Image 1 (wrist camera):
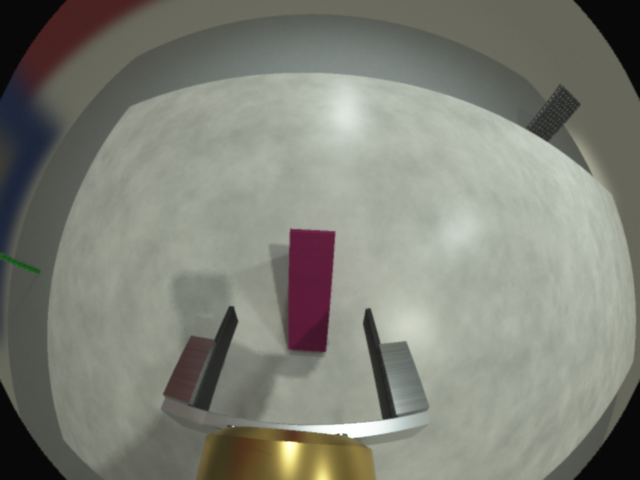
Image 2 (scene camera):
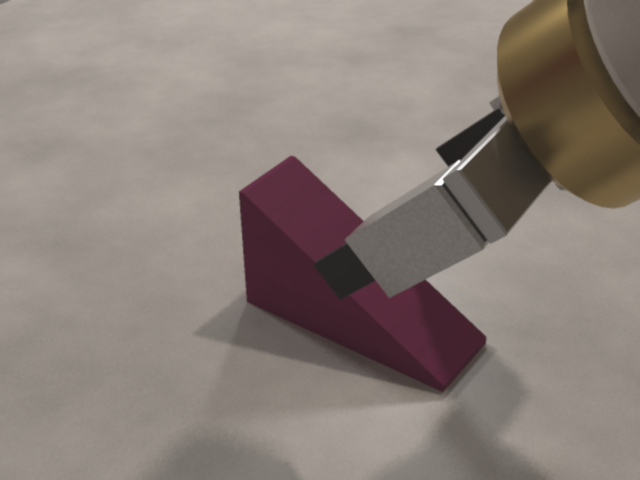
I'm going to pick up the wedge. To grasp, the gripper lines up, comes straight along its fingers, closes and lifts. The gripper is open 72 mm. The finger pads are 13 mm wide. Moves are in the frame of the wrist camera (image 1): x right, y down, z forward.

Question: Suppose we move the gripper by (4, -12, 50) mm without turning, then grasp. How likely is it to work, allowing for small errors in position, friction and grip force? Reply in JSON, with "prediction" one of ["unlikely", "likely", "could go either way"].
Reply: {"prediction": "likely"}
